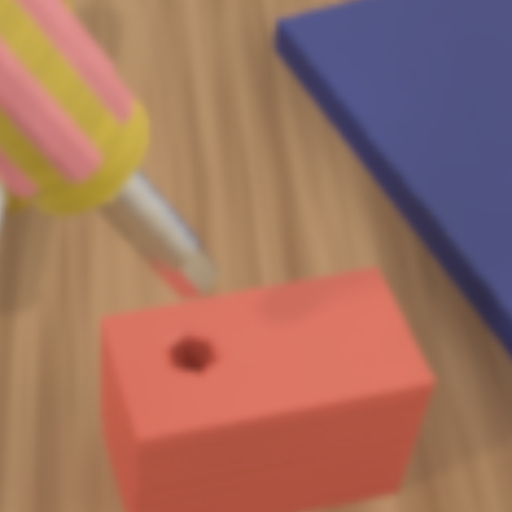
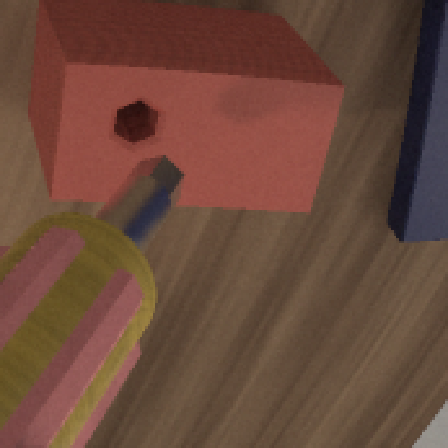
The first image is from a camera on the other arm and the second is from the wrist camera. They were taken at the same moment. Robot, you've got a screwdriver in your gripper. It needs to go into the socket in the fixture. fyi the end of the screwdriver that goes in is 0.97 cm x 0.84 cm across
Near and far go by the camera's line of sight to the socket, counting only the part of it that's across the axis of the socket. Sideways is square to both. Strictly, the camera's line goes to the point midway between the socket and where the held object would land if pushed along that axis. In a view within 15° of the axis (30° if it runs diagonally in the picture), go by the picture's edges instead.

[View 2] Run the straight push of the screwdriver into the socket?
No. Swing the screwdriver's rear end 25.7° to the right and 18.1° further from the camera, pivoting on its leading end. Then slide it straight in.
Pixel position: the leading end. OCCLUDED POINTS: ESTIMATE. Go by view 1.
(198, 278)
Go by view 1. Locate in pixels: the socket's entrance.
(192, 350)
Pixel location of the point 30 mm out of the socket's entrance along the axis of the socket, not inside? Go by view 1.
(201, 241)
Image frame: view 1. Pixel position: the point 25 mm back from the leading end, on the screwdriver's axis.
(129, 202)
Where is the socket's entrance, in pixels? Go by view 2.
(137, 125)
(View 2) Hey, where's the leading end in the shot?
(161, 178)
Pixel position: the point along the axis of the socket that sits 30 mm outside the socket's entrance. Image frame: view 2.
(173, 206)
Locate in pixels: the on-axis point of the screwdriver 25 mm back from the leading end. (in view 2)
(114, 240)
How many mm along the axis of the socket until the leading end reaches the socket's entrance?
20 mm
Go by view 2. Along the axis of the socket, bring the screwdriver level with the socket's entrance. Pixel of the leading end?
(137, 124)
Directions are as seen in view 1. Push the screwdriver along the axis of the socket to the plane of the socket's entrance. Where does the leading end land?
(192, 350)
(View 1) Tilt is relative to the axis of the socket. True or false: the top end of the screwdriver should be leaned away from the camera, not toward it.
True
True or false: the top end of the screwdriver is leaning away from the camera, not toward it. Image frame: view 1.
False
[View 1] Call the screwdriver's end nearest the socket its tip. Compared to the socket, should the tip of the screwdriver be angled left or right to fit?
Left.
